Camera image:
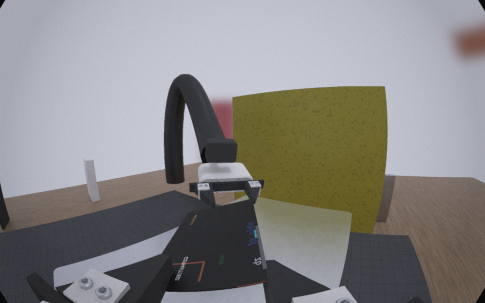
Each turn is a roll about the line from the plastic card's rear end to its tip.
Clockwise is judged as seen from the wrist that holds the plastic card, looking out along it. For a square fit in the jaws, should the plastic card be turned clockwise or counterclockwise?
clockwise
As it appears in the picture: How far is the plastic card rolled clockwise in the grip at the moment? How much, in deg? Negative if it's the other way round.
-15.1
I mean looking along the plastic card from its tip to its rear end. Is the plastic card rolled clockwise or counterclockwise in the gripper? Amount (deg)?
clockwise, 15.1°
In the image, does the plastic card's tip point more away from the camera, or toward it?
away
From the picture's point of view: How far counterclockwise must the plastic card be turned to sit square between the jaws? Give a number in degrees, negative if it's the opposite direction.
-15.1
